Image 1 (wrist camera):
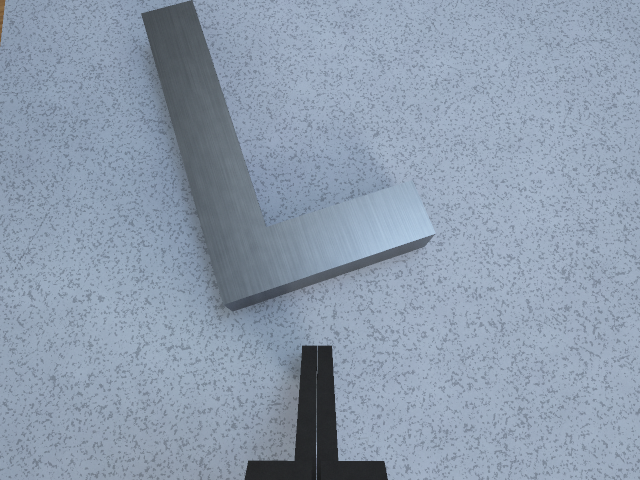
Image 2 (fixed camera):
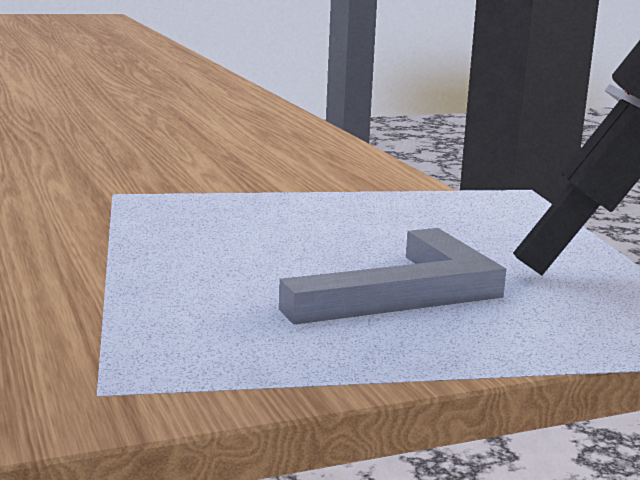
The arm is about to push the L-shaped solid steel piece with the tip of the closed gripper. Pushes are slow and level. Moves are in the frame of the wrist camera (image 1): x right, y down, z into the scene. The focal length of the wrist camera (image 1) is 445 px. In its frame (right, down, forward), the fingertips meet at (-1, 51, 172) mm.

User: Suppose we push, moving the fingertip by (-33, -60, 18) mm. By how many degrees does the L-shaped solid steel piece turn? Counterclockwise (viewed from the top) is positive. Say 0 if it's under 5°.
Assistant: -10

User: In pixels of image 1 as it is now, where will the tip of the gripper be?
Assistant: (240, 218)

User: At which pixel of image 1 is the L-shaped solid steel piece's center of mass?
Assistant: (251, 173)

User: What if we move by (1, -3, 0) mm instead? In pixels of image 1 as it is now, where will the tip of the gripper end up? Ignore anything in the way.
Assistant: (318, 362)
